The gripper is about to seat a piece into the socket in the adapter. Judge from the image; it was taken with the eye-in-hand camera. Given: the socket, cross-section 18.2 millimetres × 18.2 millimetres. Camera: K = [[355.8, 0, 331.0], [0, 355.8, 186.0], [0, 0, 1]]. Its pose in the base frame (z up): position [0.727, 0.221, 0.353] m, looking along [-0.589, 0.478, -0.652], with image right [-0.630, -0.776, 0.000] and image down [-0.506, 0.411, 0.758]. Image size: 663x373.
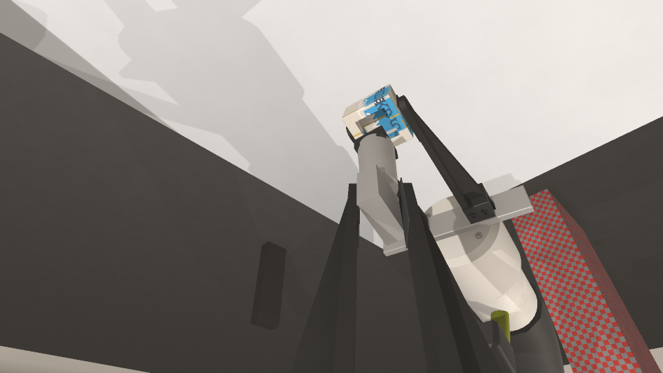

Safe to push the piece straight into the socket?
Not yet. Tilt the piece's tail end 7° to the left and 5° further from the camera, pivoting on its tip. Then slide it straight in.
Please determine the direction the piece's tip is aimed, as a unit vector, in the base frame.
[-0.28, 0.14, -0.95]
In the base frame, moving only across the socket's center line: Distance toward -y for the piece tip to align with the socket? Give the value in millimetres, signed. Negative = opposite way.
0.0
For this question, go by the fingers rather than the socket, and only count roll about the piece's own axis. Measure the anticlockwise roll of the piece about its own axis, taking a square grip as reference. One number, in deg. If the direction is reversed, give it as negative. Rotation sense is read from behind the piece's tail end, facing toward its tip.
30
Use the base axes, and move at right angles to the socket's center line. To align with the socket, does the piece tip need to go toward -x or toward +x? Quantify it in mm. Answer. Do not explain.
0.7 mm +x
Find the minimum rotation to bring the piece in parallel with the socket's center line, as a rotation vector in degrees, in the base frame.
[-8, 1, 2]
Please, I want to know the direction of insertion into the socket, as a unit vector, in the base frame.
[-0.30, 0.00, -0.95]
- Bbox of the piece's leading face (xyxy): [355, 125, 395, 162]
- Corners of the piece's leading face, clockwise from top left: [355, 139], [381, 125], [395, 148], [369, 162]
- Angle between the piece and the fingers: 1°
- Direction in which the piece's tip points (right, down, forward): [0.06, -0.52, 0.85]
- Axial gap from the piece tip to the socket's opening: 17.2 mm
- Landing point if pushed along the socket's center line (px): [378, 129]
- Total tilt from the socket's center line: 8°
